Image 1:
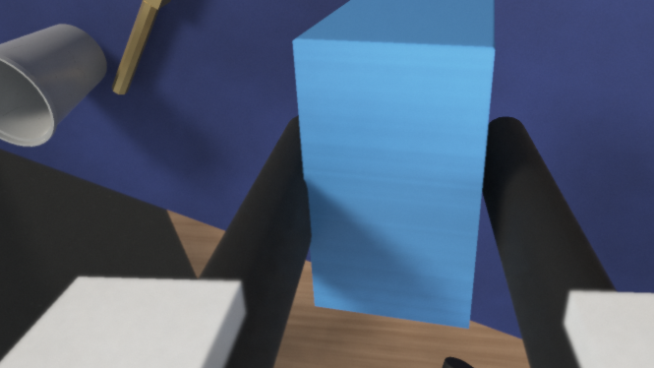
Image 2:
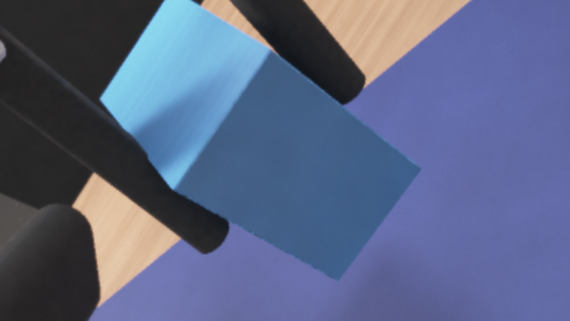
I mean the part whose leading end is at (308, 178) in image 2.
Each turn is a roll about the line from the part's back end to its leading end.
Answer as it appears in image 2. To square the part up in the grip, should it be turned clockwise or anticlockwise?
Clockwise

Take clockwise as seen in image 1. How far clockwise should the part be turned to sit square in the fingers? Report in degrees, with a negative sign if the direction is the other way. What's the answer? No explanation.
-9

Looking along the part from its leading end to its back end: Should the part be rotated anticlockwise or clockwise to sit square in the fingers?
Clockwise
